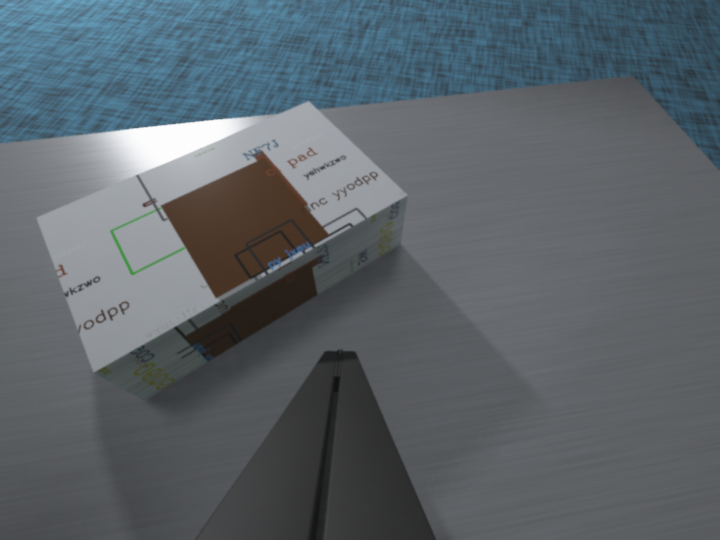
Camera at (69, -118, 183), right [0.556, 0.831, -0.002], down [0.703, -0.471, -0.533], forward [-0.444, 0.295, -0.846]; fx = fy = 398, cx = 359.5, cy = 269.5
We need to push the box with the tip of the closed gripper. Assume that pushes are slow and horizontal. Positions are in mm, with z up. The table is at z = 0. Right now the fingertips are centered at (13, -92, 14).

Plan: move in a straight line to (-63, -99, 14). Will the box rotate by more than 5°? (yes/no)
no

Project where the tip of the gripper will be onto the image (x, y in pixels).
(249, 246)

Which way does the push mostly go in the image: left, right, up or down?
up

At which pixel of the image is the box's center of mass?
(236, 232)

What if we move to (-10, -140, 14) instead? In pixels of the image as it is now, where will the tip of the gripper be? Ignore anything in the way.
(216, 373)

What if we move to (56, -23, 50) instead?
(556, 314)

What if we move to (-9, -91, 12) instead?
(317, 318)

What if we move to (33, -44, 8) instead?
(451, 340)

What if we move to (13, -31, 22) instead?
(448, 282)
